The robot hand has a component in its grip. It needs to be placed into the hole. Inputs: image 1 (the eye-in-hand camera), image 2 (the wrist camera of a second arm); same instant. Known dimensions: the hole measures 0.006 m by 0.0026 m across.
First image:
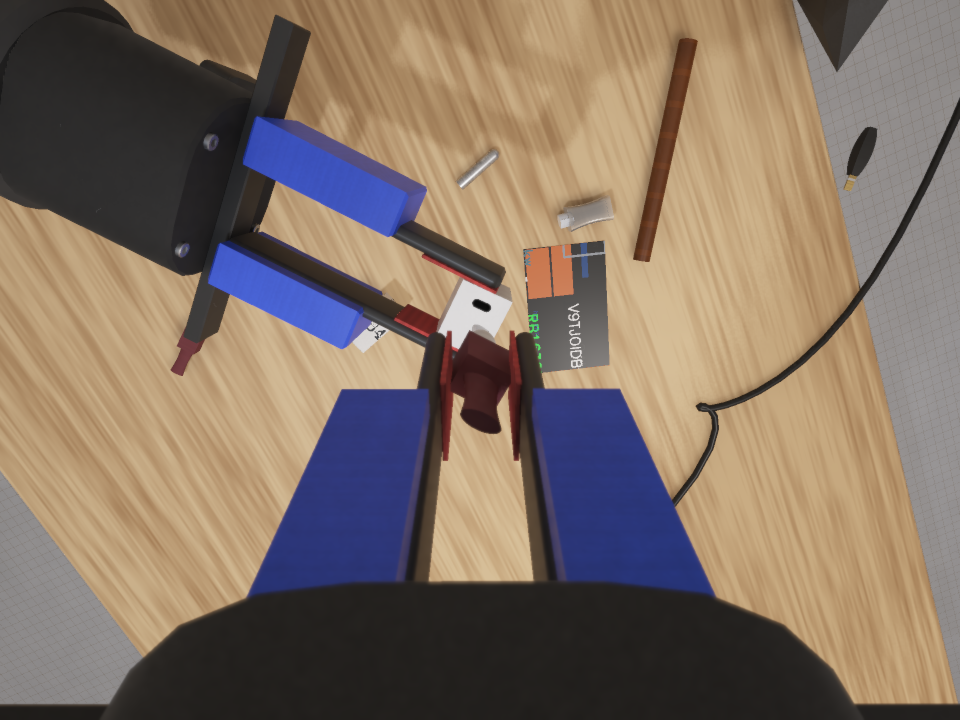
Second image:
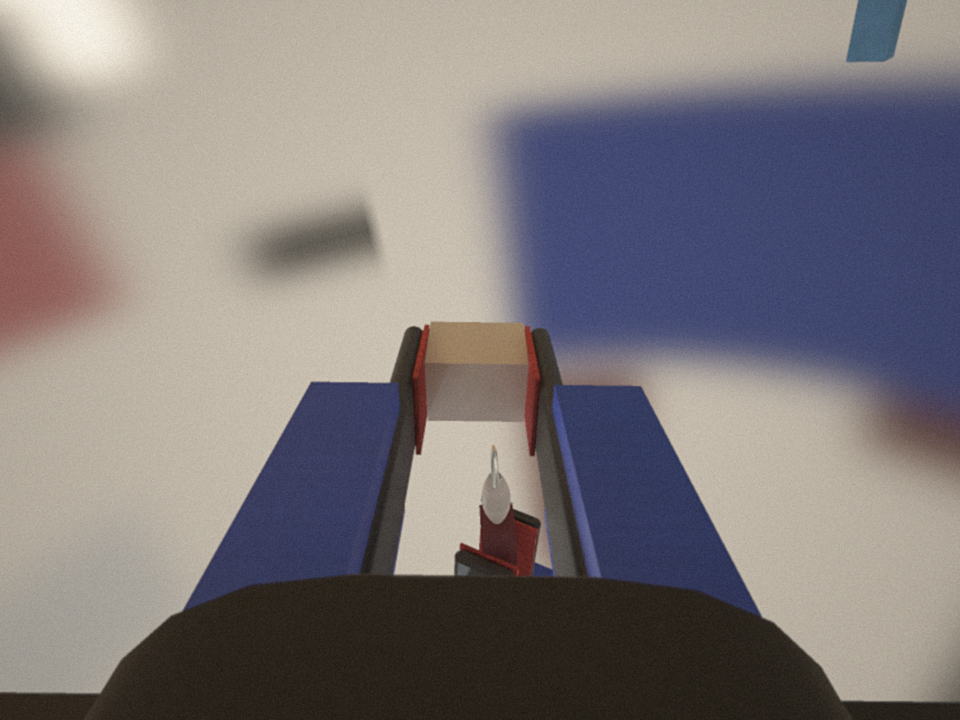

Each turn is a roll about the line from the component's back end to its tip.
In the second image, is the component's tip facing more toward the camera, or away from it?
Toward
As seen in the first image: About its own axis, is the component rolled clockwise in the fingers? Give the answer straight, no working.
Yes
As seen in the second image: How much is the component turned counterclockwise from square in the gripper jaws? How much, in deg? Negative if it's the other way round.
+28
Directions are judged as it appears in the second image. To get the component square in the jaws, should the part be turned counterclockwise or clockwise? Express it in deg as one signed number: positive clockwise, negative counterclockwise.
+28
